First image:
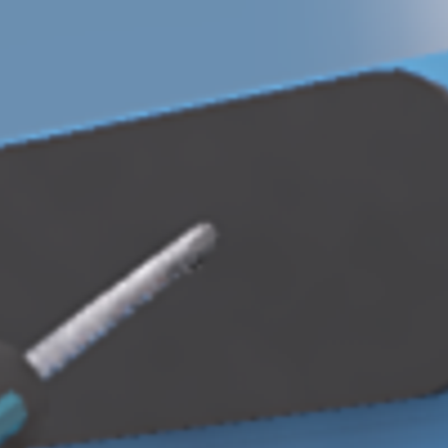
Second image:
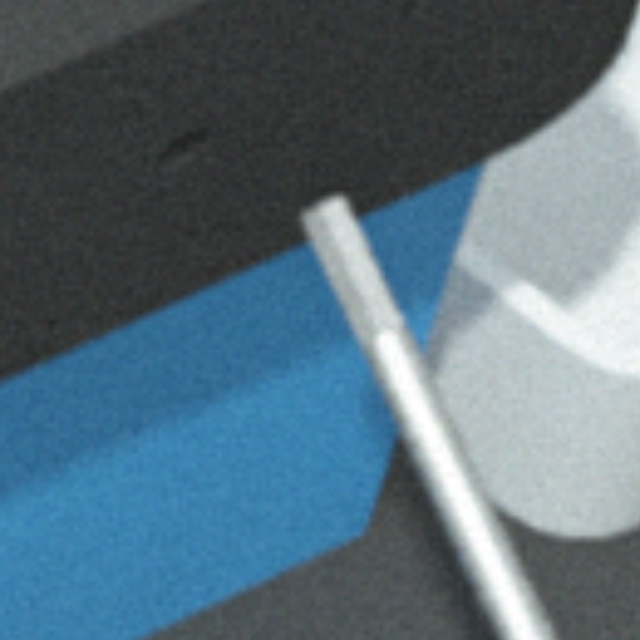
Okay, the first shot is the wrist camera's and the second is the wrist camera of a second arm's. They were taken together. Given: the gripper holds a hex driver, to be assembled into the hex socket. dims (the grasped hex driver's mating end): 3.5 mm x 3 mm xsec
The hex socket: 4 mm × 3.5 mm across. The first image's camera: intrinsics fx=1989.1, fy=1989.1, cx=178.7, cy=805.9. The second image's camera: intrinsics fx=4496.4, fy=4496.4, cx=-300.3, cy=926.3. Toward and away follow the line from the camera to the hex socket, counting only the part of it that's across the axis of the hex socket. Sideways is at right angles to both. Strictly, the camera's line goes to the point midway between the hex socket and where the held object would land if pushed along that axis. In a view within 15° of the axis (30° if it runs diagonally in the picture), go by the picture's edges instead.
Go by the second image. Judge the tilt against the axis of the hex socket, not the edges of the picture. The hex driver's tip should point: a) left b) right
a

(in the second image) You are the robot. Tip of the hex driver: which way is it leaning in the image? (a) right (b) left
a

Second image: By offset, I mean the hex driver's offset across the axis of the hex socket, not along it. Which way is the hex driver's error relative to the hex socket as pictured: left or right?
Right

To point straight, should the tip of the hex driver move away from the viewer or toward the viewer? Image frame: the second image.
away
